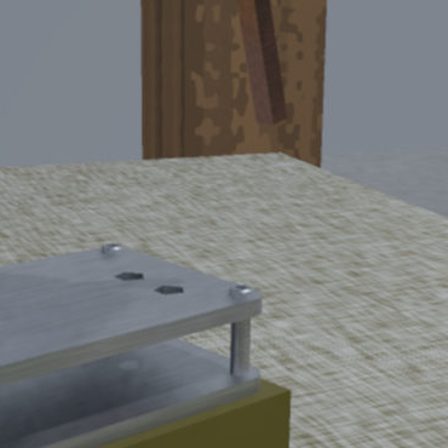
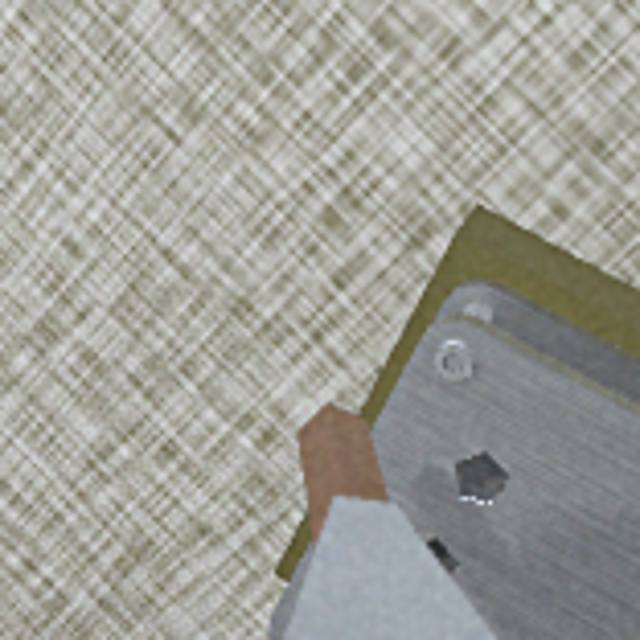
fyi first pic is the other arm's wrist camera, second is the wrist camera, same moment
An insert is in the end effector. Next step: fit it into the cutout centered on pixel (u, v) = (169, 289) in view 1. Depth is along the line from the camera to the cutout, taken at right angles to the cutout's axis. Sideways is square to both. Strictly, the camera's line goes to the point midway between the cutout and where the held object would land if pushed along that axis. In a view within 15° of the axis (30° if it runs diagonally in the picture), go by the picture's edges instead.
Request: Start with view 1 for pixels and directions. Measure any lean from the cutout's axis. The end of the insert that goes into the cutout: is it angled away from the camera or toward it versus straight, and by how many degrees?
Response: Away from the camera, 17°
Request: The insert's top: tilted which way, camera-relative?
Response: Toward the camera.
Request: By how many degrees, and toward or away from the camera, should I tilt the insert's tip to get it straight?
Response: 17 degrees, toward the camera.
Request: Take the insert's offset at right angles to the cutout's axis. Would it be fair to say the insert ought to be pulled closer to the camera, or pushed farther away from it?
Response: pulled
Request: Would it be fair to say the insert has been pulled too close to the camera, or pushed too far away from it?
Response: pushed
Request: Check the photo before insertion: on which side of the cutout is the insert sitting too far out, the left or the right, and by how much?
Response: The right, 24.2 mm
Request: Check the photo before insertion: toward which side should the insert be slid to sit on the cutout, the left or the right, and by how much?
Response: The left, 24.2 mm
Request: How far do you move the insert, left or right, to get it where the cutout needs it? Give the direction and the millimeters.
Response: 24.2 mm left
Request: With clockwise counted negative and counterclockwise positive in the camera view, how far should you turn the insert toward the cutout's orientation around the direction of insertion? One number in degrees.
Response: -16°
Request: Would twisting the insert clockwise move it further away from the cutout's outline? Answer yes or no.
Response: No
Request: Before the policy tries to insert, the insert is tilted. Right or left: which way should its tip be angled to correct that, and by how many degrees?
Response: Left, 10 degrees
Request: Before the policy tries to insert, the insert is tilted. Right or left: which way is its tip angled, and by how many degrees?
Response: Right, 10 degrees
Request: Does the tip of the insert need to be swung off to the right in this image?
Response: No.
